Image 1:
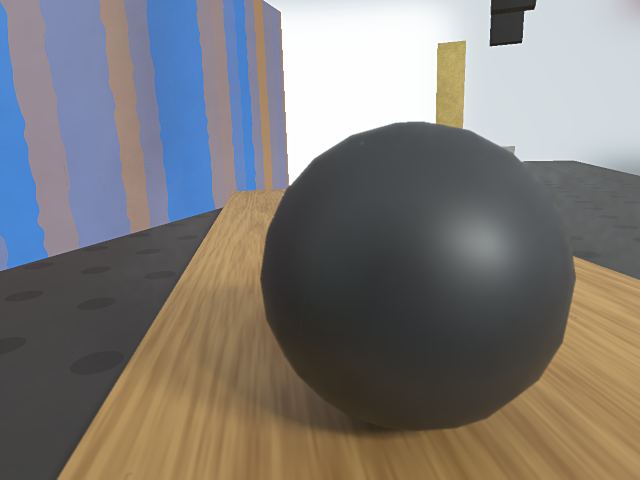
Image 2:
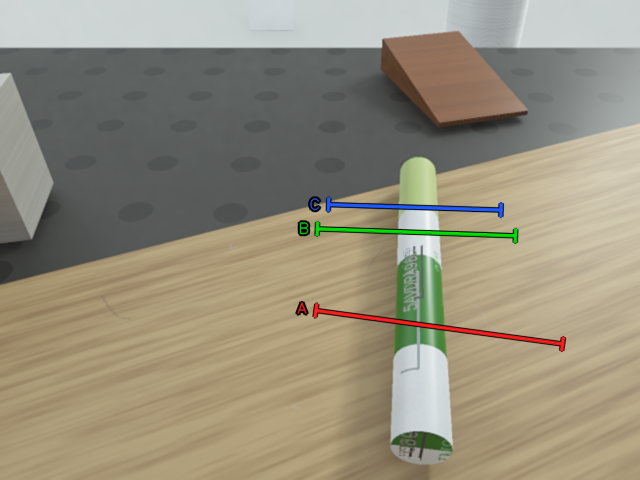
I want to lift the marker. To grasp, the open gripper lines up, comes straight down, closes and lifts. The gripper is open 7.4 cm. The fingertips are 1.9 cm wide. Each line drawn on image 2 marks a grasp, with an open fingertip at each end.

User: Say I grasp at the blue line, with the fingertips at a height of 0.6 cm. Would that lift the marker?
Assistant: Yes
